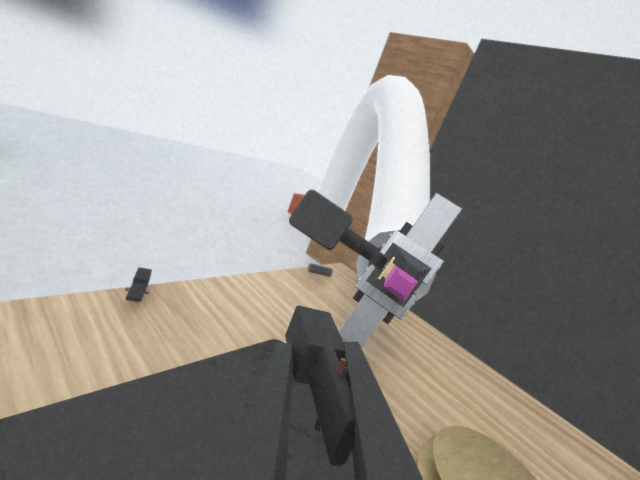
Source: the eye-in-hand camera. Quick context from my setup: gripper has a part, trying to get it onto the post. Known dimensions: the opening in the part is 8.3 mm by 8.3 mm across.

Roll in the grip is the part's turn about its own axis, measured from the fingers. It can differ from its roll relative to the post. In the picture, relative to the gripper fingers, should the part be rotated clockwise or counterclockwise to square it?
It should be rotated counterclockwise.
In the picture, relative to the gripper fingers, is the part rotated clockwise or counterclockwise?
It's rotated clockwise.
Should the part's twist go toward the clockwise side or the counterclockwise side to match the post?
clockwise
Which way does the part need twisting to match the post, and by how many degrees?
Clockwise, 14°
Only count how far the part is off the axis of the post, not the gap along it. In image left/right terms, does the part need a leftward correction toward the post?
No
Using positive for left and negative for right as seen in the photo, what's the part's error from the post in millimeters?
+30.2 mm
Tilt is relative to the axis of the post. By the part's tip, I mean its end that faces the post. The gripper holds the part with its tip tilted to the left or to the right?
The tip is tilted to the left.
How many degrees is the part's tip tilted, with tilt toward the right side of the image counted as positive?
-23°
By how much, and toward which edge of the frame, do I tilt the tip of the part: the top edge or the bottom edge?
21° toward the bottom edge
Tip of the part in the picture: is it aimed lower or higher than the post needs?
higher
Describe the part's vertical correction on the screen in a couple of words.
Move it up
